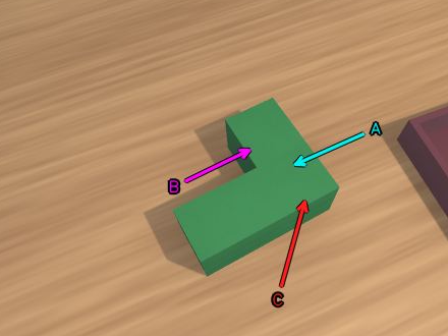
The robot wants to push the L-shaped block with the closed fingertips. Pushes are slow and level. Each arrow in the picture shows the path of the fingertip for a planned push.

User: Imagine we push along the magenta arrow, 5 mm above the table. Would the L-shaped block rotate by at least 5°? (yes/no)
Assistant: yes
